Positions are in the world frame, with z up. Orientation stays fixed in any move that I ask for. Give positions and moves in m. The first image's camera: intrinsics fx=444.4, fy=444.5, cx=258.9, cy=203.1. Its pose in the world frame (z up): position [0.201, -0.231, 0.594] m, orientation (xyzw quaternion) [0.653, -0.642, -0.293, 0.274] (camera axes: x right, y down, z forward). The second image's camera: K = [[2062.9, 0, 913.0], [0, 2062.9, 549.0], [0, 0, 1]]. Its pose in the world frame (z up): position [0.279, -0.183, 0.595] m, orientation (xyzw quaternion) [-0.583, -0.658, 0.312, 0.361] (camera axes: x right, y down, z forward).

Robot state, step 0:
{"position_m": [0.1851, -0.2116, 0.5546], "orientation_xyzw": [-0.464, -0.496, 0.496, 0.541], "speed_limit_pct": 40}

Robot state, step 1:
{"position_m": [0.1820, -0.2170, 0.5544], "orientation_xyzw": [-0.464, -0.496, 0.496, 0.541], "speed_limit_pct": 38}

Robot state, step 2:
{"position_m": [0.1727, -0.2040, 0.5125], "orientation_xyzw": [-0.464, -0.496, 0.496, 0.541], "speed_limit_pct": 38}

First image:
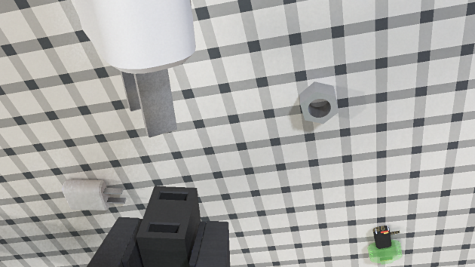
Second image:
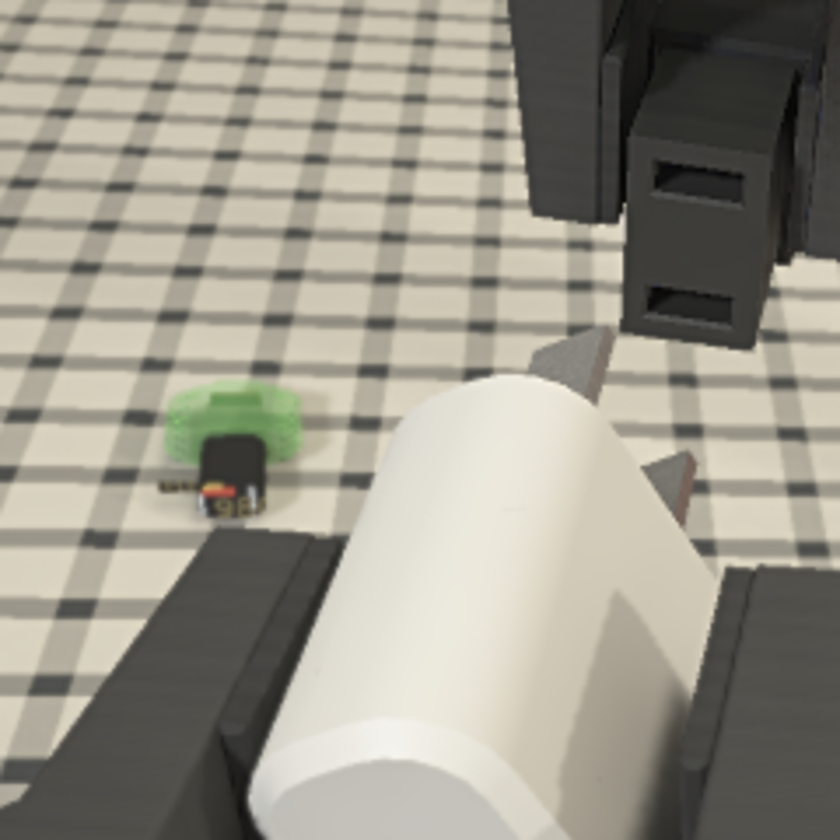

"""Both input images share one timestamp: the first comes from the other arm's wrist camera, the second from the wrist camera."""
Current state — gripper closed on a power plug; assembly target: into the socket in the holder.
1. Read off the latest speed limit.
38%
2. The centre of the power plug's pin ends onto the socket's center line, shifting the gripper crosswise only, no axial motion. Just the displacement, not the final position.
[-0.0003, 0.0012, -0.0036]
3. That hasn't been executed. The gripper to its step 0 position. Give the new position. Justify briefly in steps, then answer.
Now at [0.1727, -0.2040, 0.5125]
Move by [0.0124, -0.0076, 0.0421]
x: 0.1727 + 0.0124 = 0.1851
y: -0.2040 - 0.0076 = -0.2116
z: 0.5125 + 0.0421 = 0.5546
Final answer: [0.1851, -0.2116, 0.5546]
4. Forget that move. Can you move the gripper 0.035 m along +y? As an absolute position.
[0.1727, -0.1690, 0.5125]
